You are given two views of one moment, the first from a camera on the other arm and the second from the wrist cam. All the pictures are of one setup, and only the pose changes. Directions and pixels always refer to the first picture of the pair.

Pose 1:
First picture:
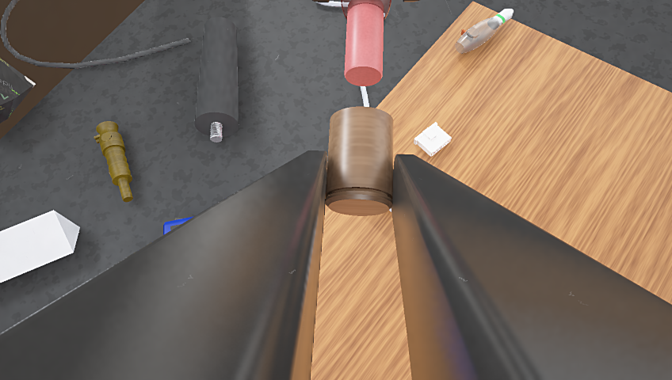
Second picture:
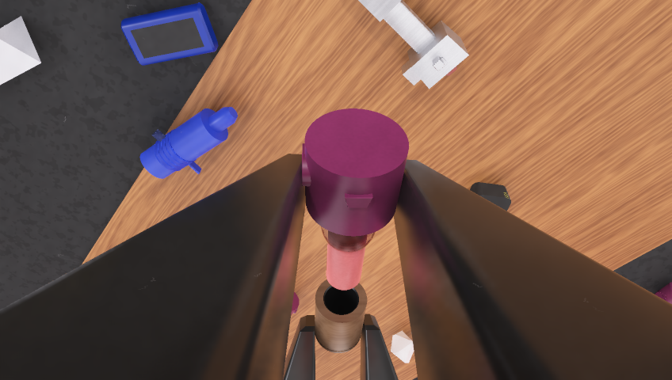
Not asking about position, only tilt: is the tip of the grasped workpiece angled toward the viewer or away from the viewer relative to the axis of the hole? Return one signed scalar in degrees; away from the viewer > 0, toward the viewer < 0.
0
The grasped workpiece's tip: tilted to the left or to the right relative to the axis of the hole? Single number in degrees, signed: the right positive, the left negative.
0
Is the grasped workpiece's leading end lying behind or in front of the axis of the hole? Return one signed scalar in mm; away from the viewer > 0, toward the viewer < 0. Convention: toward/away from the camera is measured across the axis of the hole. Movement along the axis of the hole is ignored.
0.0

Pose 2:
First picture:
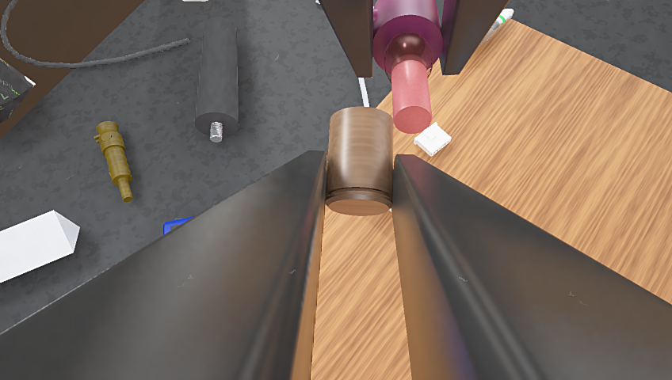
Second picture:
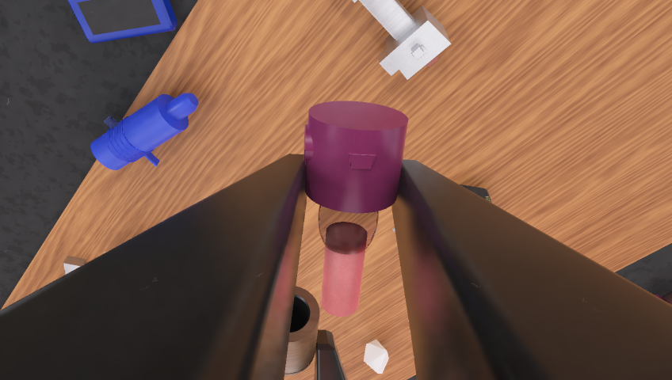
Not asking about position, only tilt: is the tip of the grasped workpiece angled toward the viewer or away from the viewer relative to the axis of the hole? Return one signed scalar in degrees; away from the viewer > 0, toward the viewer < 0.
-21
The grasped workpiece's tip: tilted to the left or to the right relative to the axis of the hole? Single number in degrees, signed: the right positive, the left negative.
1
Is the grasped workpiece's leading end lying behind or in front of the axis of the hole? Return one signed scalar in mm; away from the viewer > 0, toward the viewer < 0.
3.0
